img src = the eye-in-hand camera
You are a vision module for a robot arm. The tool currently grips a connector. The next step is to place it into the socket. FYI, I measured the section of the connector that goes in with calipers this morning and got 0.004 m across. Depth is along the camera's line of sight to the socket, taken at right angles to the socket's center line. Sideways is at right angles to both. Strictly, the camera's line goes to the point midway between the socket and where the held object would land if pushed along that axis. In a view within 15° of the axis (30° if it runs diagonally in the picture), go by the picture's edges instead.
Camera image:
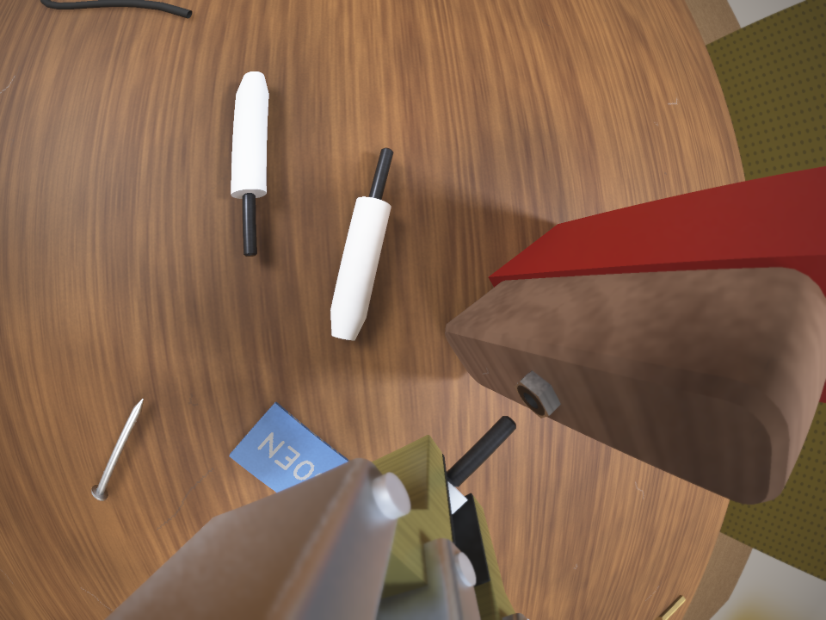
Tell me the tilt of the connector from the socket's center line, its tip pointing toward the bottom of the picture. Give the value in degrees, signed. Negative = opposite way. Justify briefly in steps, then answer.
Tip at (511, 420)
10 mm back along its center line: (477, 454)
If it were straight, that would be at (474, 451)
The difference has a component of 4.7 px toward the bottom of the picture
At about 4.8 px/mm, that's 4.7 / 4.8 = 1.0 mm
Its back end leans asin(1.0 / 10) = 6° that way, so its tip points toward the top of the picture
=> -6

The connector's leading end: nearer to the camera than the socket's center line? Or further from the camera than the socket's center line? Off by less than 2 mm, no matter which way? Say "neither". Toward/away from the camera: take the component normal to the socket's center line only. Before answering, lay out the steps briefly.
Tip at (511, 420), socket at (530, 400)
Gap along the axis ≈ 5.3 mm
Pushed straight in, it lands at (529, 404)
Its miss has a component of 3.6 px further from the camera
Scale that way ≈ 1.43 px/mm
Offset = 3.6 / 1.43 = 2.5 mm
=> further
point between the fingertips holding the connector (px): (413, 495)
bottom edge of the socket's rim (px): (537, 408)
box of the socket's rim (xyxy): [523, 392, 538, 408]
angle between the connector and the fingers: 69°
